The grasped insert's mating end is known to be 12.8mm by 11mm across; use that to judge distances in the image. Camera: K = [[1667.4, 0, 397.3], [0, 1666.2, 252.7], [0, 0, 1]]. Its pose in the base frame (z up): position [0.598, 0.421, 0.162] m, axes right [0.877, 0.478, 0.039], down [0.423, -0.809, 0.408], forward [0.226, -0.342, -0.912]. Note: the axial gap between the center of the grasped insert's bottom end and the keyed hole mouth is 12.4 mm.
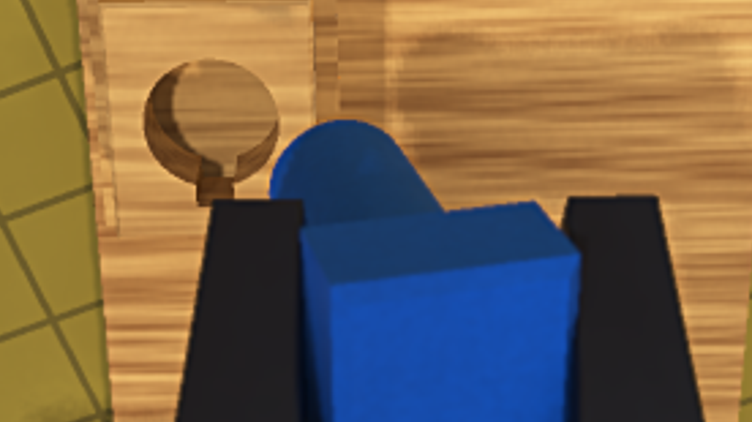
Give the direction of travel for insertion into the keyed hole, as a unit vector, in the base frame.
[0.00, 0.00, -1.00]
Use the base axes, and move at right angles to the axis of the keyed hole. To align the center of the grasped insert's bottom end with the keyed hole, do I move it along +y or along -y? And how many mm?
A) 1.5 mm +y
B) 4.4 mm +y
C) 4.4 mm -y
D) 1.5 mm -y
C
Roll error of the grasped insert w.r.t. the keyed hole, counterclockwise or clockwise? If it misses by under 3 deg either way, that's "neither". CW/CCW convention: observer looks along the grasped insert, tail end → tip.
neither
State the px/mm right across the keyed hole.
12.1
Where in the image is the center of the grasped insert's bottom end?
(339, 186)
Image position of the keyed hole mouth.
(211, 124)
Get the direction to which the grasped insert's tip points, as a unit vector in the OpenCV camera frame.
[-0.27, -0.43, 0.86]
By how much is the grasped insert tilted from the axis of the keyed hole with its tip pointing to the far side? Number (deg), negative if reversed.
-1
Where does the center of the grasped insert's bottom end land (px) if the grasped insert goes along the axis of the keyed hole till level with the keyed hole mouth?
(338, 131)
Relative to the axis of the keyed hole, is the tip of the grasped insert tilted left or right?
left
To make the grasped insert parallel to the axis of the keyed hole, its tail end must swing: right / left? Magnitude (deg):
13 deg left
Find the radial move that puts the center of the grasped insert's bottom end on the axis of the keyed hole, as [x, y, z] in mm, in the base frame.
[-9.6, -4.4, 0.0]
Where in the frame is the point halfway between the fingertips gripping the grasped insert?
(433, 223)
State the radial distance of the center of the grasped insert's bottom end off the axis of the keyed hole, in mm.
10.6
